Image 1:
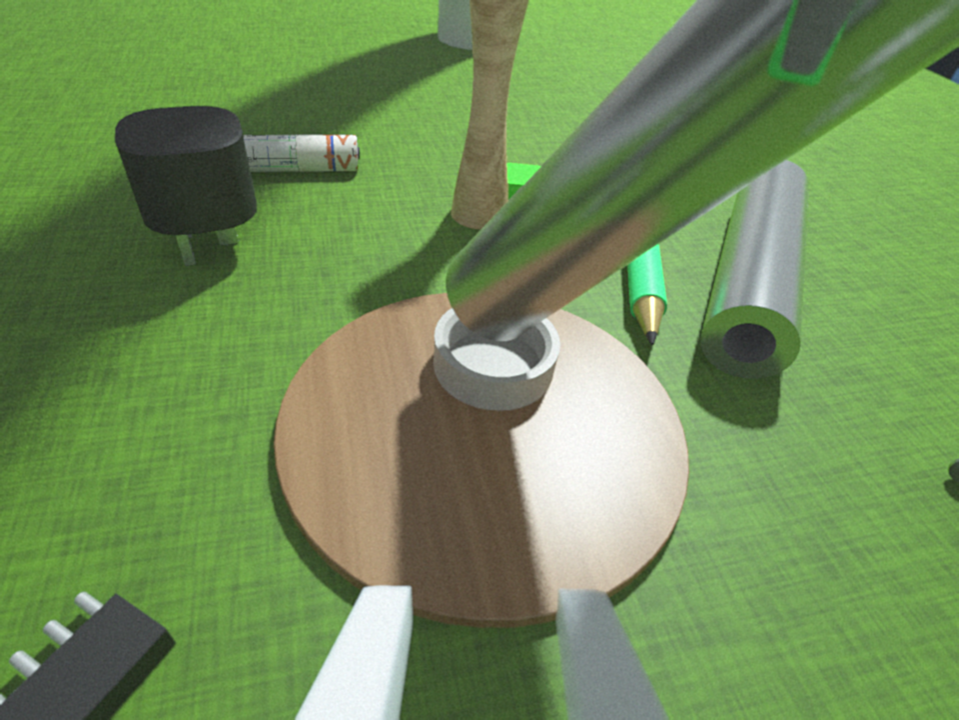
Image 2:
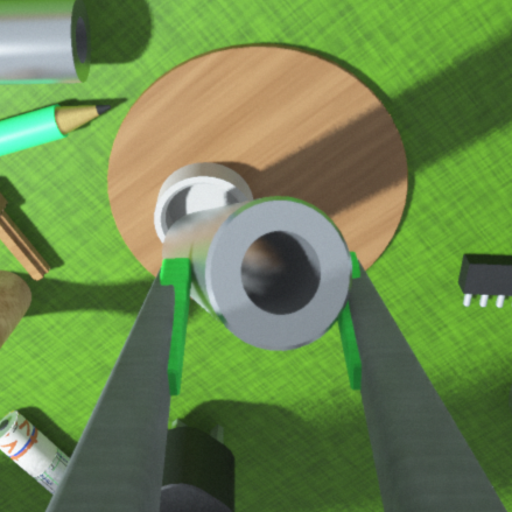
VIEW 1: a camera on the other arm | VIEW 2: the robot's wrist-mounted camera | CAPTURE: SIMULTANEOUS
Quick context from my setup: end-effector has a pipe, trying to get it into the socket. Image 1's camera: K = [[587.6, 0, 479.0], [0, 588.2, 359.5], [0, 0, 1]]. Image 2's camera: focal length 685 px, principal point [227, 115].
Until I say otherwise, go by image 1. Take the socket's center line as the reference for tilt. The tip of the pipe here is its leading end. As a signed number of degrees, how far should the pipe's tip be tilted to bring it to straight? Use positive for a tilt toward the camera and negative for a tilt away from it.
+22.5°

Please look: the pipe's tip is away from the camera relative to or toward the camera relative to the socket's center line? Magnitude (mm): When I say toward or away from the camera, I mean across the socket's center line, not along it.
Away, 1.3 mm

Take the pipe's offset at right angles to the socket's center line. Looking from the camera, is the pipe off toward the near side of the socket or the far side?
Far side

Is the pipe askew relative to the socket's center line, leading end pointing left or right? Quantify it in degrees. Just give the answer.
Left, 25.6°

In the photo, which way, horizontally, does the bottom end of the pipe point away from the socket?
Left
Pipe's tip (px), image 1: [491, 293]
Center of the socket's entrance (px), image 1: [497, 337]
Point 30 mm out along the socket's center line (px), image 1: [507, 266]
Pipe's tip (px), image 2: [202, 251]
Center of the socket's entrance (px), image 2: [204, 221]
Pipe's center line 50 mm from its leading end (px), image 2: [220, 256]
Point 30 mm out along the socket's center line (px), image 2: [200, 260]
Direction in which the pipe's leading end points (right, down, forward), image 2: [-0.16, 0.16, 0.97]
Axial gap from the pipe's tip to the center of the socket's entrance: 17.8 mm
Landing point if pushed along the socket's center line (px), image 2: [204, 228]
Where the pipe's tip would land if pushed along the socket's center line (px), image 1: [487, 333]

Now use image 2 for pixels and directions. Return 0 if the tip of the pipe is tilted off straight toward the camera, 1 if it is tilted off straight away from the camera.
1

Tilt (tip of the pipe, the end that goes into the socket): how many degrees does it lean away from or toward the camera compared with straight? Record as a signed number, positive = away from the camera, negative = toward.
32.8°
